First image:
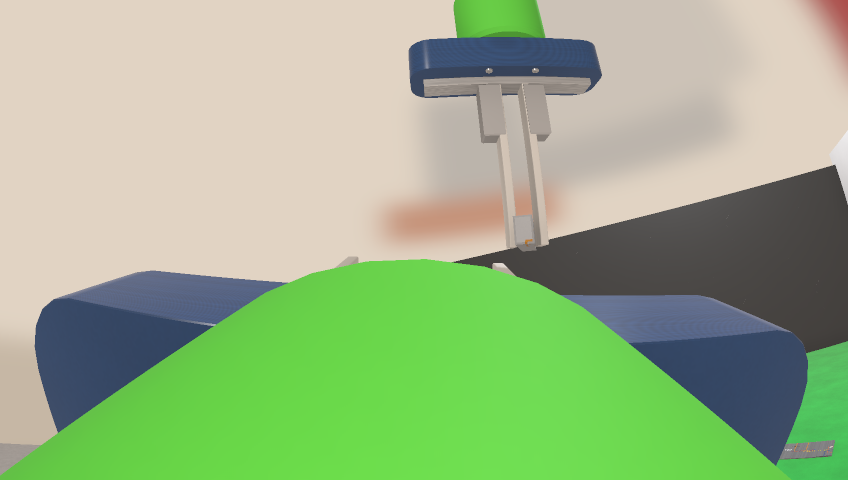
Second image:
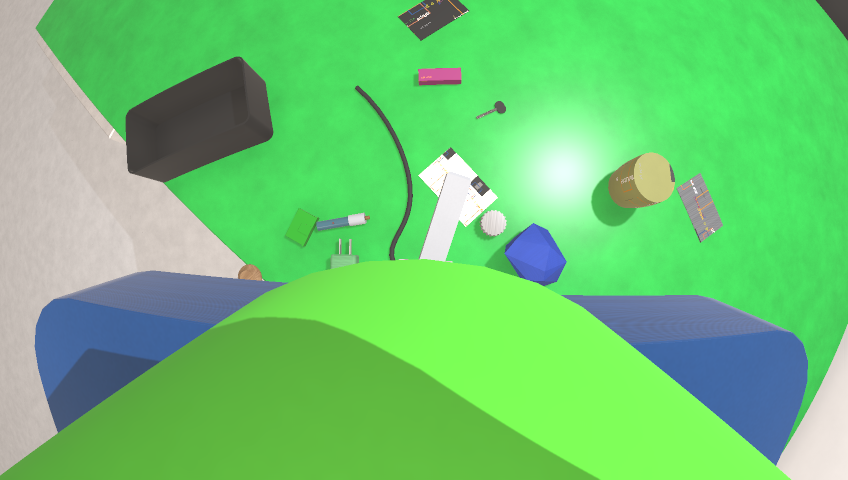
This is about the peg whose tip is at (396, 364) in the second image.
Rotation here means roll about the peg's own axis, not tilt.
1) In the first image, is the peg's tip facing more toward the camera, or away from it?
Toward
